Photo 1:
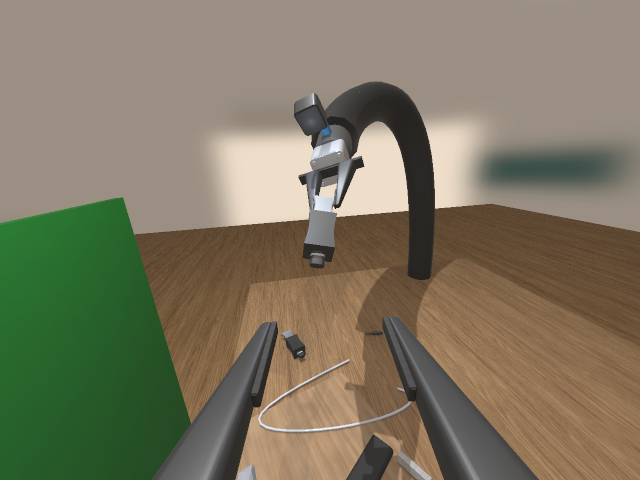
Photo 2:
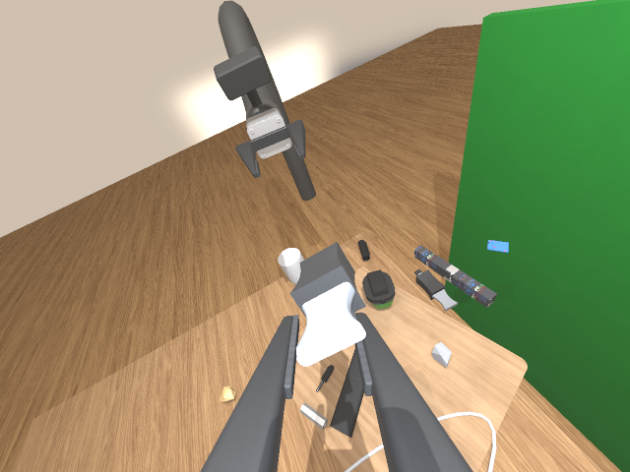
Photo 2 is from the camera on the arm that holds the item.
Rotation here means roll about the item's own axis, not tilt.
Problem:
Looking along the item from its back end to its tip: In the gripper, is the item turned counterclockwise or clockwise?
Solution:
counterclockwise

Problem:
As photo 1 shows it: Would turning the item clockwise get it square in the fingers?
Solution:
no
